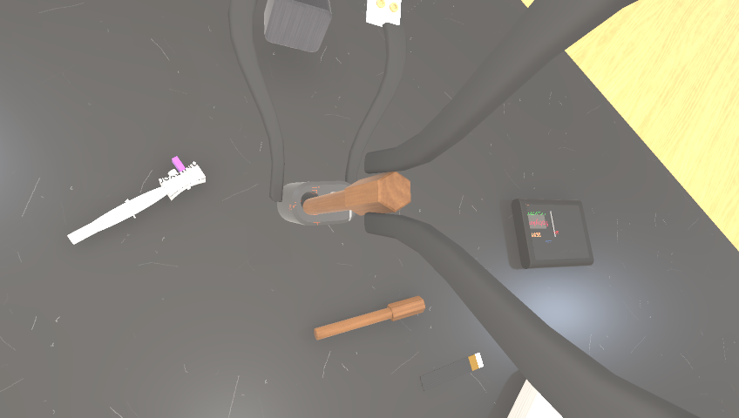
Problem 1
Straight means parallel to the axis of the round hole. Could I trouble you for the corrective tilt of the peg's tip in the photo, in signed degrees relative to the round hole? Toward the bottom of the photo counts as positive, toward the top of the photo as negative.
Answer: -5°
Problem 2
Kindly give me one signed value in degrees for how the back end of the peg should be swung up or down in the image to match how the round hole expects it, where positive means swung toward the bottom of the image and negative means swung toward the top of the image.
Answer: +5°
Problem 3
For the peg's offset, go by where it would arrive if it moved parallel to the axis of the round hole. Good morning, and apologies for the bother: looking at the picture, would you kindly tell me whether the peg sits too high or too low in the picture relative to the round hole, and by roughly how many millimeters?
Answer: Too low, by 2 mm
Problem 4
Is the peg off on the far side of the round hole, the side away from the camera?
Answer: No
